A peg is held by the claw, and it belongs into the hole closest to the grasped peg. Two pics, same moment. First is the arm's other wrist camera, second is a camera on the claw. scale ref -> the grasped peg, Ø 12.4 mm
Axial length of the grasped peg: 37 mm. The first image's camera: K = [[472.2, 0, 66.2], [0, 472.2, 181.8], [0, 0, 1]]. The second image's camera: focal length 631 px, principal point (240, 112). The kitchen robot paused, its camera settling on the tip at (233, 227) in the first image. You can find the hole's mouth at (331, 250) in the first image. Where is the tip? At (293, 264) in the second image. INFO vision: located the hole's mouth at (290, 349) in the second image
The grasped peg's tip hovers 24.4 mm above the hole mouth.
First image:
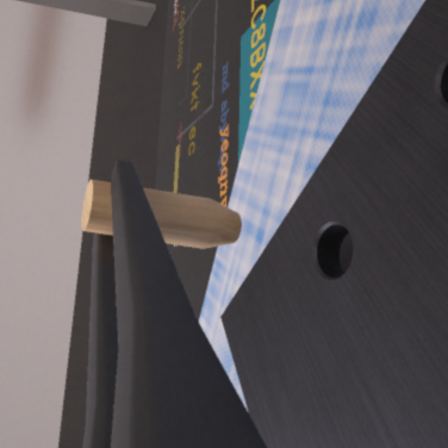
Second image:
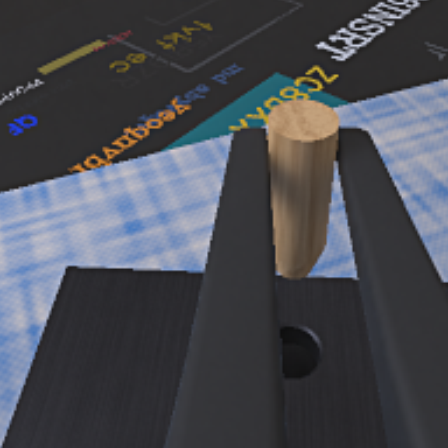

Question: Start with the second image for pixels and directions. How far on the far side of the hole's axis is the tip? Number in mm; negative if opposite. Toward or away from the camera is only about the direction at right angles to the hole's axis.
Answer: 3.5
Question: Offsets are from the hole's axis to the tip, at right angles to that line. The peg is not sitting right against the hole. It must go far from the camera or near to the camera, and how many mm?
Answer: Near to the camera, by 3.5 mm.
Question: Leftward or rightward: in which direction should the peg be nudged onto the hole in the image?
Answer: Rightward
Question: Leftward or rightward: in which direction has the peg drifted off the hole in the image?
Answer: Leftward
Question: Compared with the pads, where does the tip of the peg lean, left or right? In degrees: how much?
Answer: 0°
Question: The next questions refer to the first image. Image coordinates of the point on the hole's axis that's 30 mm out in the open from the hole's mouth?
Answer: (216, 232)
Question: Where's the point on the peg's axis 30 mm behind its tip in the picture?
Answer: (116, 209)
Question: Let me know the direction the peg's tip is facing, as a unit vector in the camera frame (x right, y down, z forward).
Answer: [0.98, 0.16, 0.11]
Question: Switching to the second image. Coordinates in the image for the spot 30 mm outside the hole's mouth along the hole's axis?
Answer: (297, 259)
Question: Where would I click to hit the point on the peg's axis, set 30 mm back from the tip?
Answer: (301, 151)
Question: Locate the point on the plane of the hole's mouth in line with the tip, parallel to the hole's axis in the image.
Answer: (288, 336)
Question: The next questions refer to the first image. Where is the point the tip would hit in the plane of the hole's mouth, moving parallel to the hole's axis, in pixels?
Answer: (324, 241)
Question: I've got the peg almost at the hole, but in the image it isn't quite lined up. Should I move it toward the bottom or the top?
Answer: bottom
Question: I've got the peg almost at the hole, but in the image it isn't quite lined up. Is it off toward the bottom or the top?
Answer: top
